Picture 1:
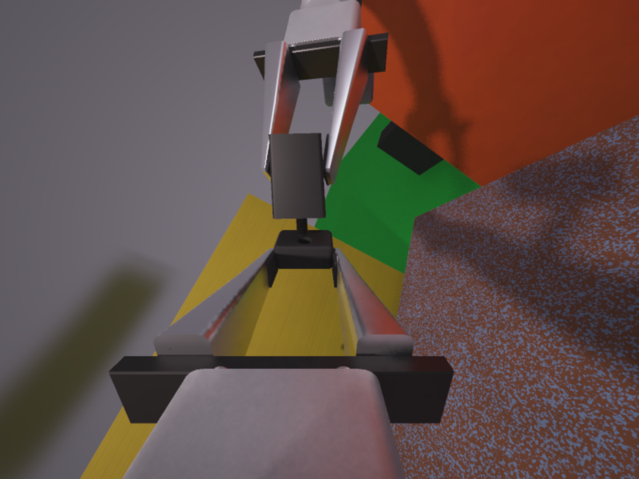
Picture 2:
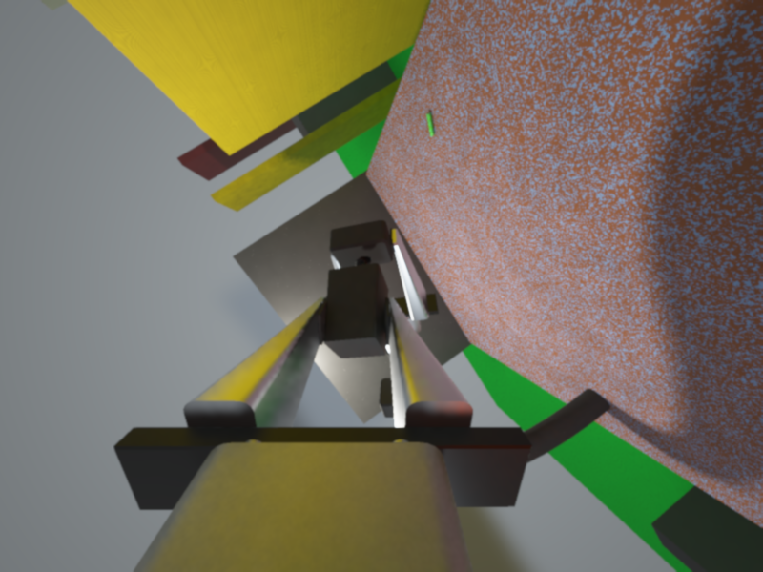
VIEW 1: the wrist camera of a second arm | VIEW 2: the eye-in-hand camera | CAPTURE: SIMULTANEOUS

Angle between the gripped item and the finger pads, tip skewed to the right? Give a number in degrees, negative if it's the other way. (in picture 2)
0
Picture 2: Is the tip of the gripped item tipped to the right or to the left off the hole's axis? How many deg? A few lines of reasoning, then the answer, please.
Tip at [361, 261]
50 mm back along its center line: [357, 329]
If it were straight, that would be at [361, 332]
The difference has a component of 4.1 px to the left
At about 1.72 px/mm, that's 4.1 / 1.72 = 2.4 mm
Its tail end leans asin(2.4 / 50) = 3° that way, so its tip points to the right
=> 3° right
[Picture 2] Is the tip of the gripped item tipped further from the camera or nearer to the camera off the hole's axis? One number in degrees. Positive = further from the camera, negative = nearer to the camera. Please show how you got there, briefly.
If it were straight, the gripped item would be seen about 57° from end-on
It's seen about 51° from end-on
Its tail end leans 57 - 51 = 6° nearer to the camera, so its tip points further from the camera
=> 6
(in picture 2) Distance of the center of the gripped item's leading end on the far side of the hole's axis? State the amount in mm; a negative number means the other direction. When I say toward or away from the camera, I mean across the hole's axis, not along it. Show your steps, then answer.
Picture 2: tip at [361, 261], hole at [364, 260]
Picture 1: tip at [302, 233], hole at [304, 240]
Let g be the gap along the axis, d the offset away from picture 2's camera, and s the offset to the right in picture 2
s ≈ -2.7 mm
In picture 2 it looks 1.0 mm out along the axis: 0.83 g + 0.56 d = 1.0
In picture 1 it looks 4.5 mm out along the axis: 0.88 g - 0.45 d - 0.16 s = 4.5
Solving: g = 3.1 mm, d = -2.9 mm
=> -2.9
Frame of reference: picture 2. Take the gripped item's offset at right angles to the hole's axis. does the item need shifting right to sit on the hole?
yes
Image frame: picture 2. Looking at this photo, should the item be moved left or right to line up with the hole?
It should be moved right.
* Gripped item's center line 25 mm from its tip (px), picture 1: [300, 197]
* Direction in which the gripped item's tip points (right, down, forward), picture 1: [0.02, 0.92, 0.38]
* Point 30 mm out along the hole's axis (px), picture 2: [365, 299]
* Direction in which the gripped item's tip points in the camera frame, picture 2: [0.00, -0.83, 0.55]
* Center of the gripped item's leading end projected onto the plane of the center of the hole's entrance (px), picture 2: [361, 258]
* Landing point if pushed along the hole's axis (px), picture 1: [302, 238]
